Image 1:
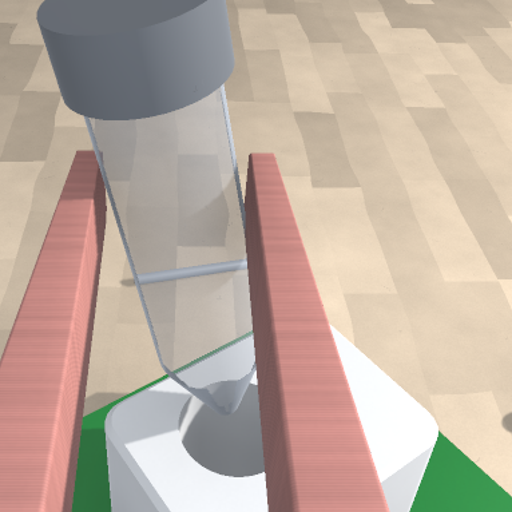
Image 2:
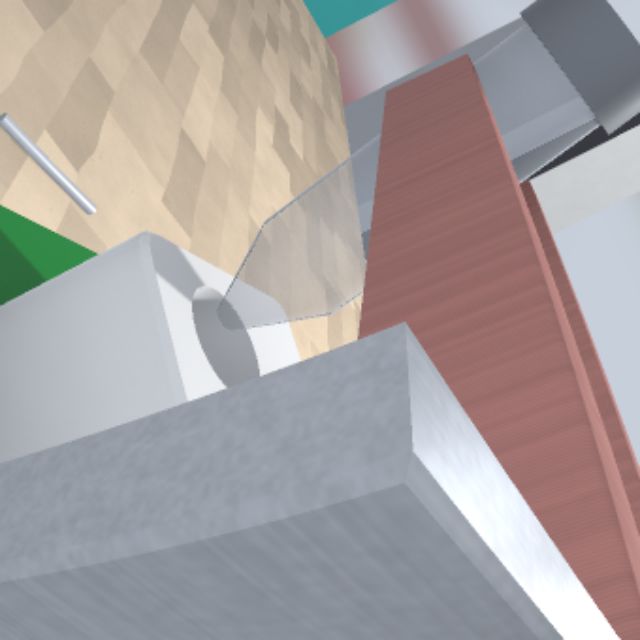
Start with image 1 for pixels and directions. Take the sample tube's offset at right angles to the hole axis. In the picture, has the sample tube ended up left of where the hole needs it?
Yes

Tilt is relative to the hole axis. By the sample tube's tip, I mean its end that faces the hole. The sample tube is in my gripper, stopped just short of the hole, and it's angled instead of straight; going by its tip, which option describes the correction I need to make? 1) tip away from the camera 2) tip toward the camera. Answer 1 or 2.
2

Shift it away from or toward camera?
Toward

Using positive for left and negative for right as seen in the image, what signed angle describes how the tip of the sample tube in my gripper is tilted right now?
-11°

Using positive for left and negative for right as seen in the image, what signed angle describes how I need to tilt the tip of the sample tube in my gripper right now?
11°
